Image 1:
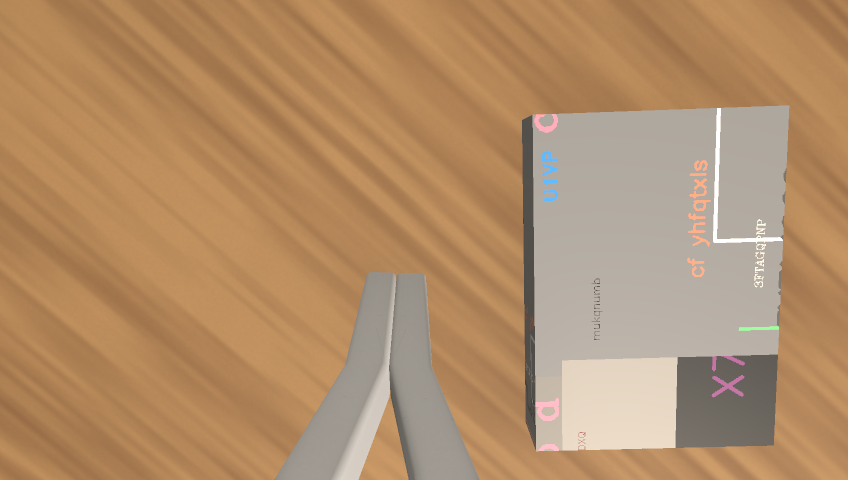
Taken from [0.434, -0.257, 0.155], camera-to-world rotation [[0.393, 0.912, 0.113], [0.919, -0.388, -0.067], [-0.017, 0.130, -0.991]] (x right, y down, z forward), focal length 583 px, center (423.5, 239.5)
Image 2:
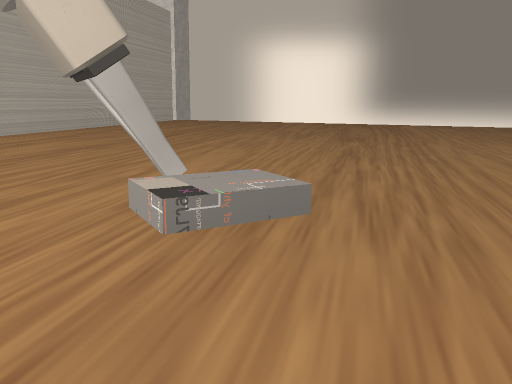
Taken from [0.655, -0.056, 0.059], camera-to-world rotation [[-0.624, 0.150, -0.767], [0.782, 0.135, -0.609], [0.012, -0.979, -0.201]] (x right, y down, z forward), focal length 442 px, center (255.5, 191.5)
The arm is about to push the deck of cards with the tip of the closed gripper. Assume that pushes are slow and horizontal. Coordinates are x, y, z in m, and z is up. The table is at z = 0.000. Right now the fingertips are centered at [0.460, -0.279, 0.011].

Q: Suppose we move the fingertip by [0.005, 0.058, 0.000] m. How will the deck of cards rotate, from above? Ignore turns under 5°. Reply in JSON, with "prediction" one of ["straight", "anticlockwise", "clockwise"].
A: {"prediction": "clockwise"}

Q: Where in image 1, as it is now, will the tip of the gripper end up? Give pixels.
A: [619, 220]

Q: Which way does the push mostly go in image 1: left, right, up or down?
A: right

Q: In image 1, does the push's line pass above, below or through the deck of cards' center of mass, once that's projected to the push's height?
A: Above it
